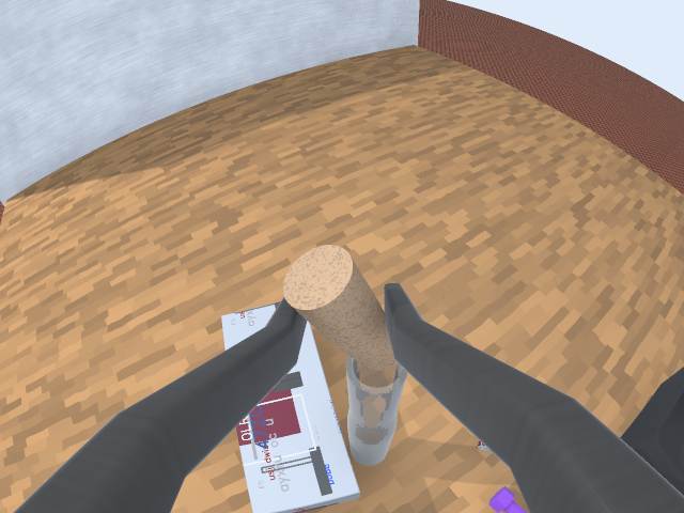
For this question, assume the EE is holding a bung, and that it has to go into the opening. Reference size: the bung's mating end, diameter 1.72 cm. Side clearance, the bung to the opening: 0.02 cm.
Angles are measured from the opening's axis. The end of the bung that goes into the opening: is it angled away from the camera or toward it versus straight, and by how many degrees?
Away from the camera, 3°

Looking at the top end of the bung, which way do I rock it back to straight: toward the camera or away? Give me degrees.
Away from the camera, 3°

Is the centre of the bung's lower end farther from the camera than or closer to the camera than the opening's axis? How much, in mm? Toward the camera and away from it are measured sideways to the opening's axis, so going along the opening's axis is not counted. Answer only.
1 mm closer

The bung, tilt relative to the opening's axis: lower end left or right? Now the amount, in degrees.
22° right

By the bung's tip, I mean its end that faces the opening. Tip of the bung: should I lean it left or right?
Left.
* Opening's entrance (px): [377, 364]
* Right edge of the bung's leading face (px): [399, 349]
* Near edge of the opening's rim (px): [375, 387]
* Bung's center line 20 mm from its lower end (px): [355, 322]
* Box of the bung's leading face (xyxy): [359, 332, 399, 370]
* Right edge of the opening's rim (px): [402, 366]
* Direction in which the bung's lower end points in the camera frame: [0.41, 0.59, 0.69]
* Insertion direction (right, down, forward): [0.04, 0.66, 0.75]
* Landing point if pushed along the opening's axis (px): [377, 368]
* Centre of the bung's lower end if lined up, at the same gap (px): [379, 347]
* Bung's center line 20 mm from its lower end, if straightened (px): [382, 318]
